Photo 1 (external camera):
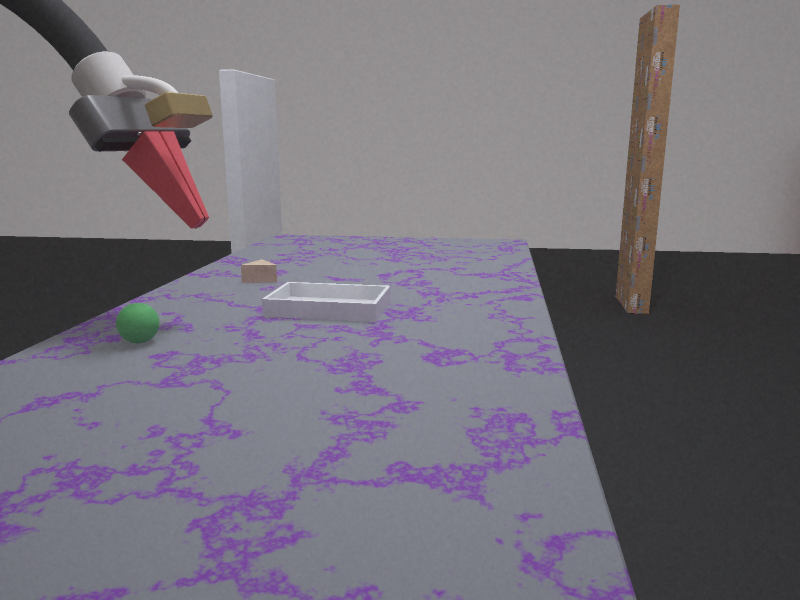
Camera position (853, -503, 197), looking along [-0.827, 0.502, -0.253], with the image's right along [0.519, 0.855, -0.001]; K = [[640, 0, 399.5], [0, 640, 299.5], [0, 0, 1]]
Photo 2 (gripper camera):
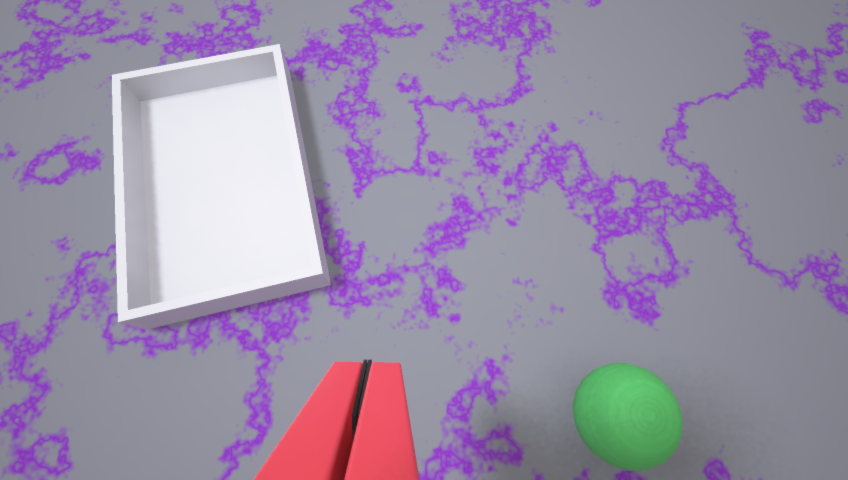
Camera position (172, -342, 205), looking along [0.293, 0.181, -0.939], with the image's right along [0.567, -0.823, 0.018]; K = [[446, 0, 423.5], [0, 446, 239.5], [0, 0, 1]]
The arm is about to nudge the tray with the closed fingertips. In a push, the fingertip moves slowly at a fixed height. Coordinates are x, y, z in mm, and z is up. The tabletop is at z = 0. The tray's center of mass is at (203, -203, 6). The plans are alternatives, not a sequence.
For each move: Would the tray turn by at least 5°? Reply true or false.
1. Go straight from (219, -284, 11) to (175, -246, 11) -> true
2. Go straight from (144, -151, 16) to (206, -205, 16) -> false
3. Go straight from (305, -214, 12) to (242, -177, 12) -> true
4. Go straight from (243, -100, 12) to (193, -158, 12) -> true
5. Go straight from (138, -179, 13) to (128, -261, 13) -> true
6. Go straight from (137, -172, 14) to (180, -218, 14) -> true
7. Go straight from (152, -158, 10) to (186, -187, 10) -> false
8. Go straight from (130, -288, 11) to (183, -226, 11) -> false
